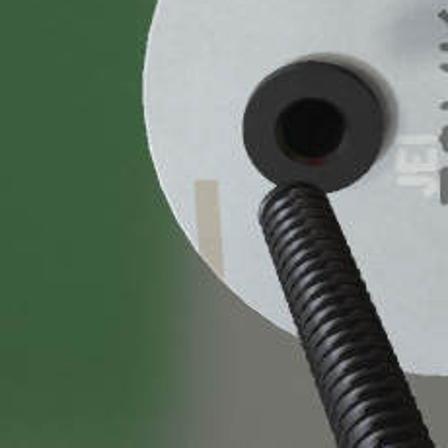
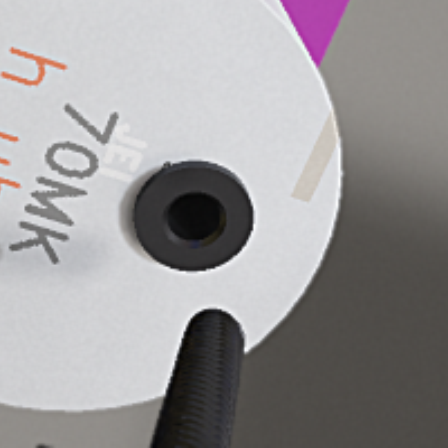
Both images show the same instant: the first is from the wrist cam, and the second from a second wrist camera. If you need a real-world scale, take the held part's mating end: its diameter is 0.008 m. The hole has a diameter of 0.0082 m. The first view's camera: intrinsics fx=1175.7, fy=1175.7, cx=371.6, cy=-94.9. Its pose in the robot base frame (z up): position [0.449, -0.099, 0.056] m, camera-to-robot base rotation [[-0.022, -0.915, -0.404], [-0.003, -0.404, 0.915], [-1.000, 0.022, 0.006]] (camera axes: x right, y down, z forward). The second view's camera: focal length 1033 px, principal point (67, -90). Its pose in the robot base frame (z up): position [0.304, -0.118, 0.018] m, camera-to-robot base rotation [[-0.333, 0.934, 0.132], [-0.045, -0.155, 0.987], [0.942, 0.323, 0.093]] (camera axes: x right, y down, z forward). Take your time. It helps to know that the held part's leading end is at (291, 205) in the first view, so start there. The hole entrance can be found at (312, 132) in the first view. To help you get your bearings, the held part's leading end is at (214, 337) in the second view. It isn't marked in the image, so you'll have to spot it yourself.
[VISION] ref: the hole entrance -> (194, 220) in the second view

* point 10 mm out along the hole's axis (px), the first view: (308, 170)
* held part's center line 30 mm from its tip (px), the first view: (380, 431)
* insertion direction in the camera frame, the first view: [0.00, -0.28, 0.96]
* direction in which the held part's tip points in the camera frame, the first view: [-0.31, -0.45, 0.84]
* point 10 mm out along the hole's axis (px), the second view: (202, 260)
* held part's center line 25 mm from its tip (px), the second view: (195, 425)
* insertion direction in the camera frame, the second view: [0.00, -0.28, 0.96]
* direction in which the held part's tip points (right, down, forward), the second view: [0.22, 0.02, 0.97]
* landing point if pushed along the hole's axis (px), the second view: (194, 236)
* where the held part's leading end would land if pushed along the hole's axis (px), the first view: (303, 113)
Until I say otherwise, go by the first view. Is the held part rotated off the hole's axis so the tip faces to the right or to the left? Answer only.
left
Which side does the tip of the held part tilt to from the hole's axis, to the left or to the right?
left
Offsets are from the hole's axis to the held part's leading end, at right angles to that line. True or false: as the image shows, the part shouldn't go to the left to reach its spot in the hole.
True
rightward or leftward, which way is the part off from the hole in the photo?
leftward
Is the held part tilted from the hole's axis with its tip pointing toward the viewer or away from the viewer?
toward
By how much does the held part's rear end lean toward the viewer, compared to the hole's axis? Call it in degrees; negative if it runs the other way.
-10
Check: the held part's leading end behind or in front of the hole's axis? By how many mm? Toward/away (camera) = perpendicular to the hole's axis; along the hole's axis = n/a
in front, 2.5 mm
